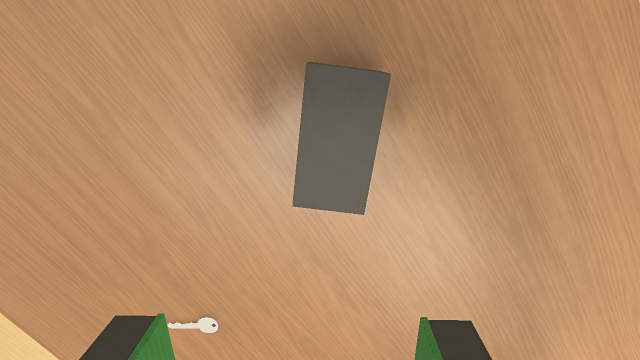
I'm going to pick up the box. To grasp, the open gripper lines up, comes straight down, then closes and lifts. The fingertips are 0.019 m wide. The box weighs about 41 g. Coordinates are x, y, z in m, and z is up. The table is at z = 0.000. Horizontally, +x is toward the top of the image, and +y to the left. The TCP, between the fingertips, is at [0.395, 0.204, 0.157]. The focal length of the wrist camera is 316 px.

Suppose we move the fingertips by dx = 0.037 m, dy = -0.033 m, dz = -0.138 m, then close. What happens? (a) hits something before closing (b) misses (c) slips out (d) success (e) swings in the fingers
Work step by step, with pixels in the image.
Open fingertips: [309, 121] and [418, 121]
Their height above the table: 0.019 m
Way in: a finger hits the box at [307, 142].
Answer: a
